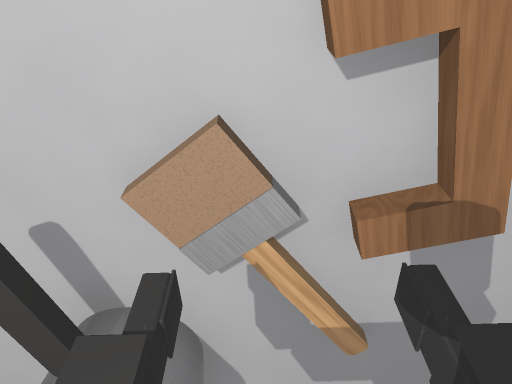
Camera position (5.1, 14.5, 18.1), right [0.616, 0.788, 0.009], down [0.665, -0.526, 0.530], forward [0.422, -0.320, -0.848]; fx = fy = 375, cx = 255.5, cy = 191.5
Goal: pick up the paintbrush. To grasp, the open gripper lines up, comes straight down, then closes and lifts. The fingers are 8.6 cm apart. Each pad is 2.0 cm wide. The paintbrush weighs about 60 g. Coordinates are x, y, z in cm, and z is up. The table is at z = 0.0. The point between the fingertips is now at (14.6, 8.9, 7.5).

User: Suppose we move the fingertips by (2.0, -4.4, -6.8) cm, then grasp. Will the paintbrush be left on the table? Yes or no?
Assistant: No

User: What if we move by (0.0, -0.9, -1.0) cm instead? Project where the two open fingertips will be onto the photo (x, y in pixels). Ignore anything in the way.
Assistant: (168, 279) and (371, 273)

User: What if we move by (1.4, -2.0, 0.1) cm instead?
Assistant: (168, 330) and (371, 324)

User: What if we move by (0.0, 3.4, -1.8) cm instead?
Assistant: (247, 217) and (458, 210)

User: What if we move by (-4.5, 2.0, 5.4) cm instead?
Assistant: (54, 319) and (471, 306)

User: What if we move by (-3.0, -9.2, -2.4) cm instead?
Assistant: (10, 300) and (184, 295)

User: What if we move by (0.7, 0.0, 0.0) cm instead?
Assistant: (192, 297) and (405, 291)
